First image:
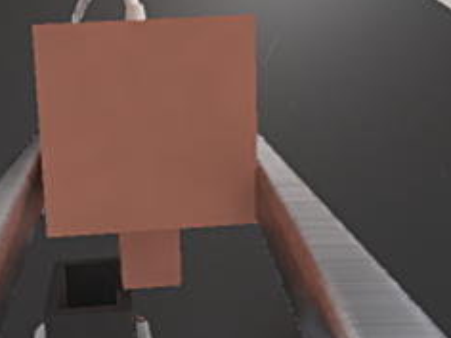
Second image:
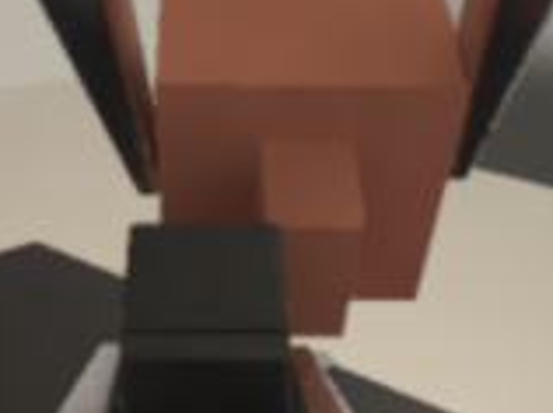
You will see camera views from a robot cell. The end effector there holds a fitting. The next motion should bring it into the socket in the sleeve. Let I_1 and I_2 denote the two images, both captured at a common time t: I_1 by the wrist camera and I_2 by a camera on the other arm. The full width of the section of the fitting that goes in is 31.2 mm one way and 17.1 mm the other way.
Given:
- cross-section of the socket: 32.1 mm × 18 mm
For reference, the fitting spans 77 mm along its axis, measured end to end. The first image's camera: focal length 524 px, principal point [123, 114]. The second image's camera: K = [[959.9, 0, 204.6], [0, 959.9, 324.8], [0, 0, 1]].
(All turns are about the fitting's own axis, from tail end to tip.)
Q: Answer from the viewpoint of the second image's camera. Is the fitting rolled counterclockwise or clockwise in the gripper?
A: clockwise
